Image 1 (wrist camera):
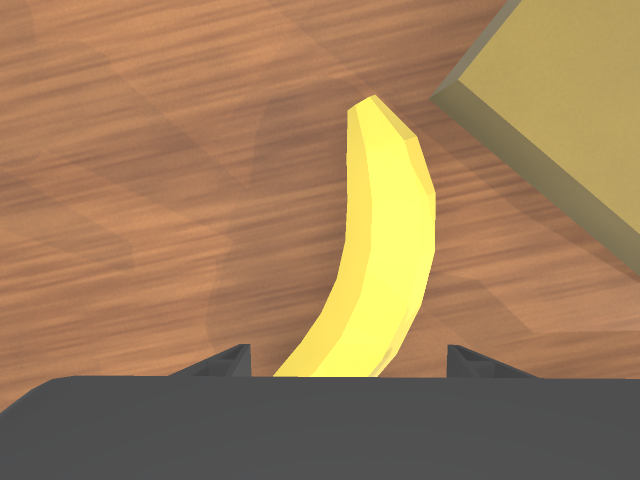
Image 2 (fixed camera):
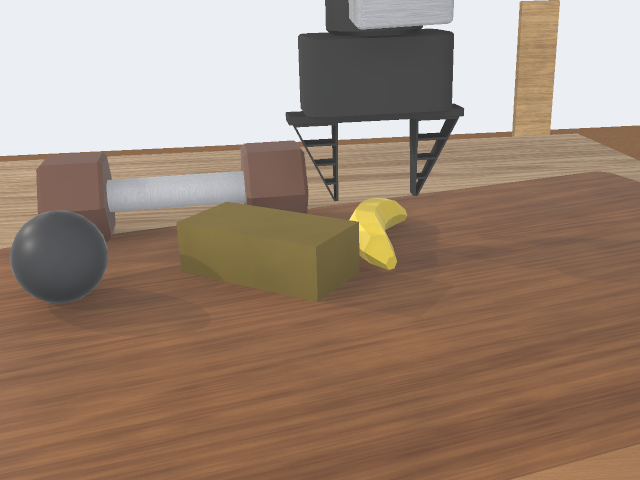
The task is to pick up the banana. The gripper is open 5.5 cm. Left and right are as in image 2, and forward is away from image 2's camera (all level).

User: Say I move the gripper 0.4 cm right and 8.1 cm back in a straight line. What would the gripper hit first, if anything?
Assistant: The block
